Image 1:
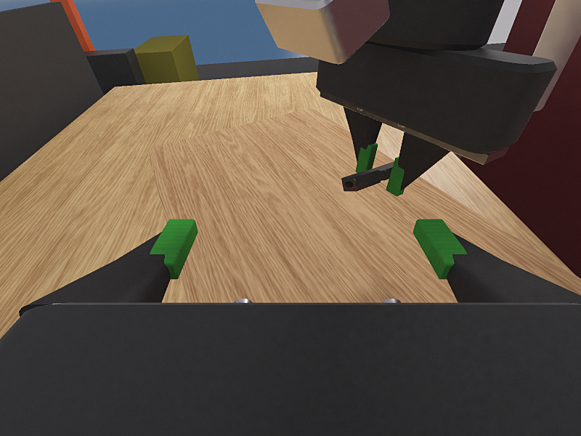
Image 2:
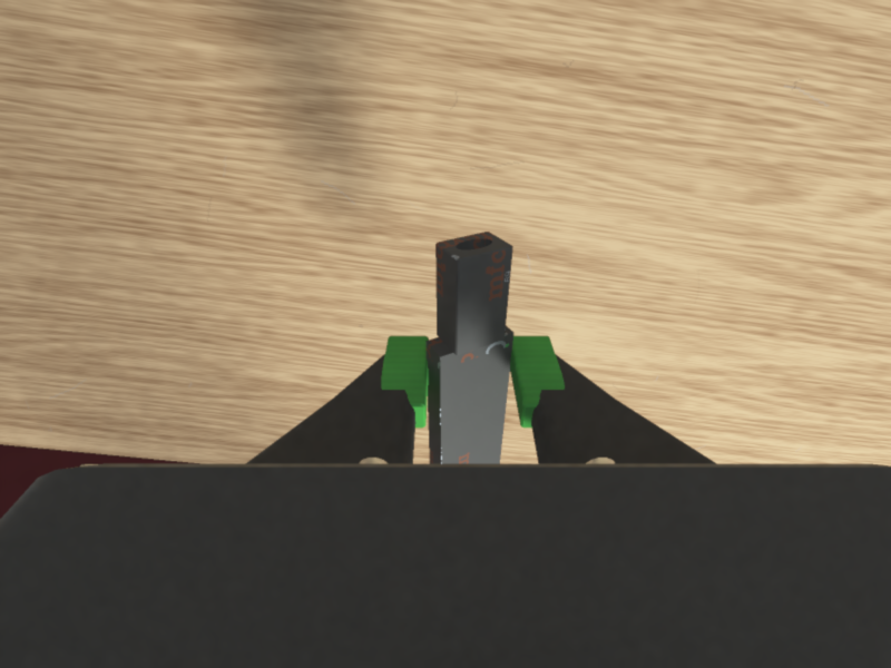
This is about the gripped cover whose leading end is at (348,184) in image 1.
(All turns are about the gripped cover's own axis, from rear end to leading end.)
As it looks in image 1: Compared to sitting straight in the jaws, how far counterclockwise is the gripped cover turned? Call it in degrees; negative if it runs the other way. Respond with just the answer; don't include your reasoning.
+29

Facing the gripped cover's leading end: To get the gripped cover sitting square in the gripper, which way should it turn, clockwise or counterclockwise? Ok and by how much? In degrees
Clockwise, 29 deg

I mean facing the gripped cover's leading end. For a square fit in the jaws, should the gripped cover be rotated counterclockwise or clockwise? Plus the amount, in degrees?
Clockwise, 29 deg

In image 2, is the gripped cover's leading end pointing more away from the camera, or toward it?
Toward
